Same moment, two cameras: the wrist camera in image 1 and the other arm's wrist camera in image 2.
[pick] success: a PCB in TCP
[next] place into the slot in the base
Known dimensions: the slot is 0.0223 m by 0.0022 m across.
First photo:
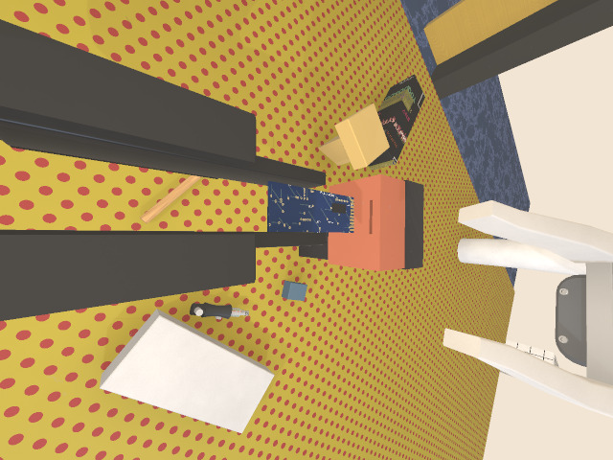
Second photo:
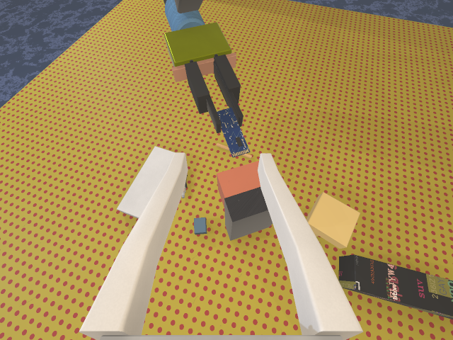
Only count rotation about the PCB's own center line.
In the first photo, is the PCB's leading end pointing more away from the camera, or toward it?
away

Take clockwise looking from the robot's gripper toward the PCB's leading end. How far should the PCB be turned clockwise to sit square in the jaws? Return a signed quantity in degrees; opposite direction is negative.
0
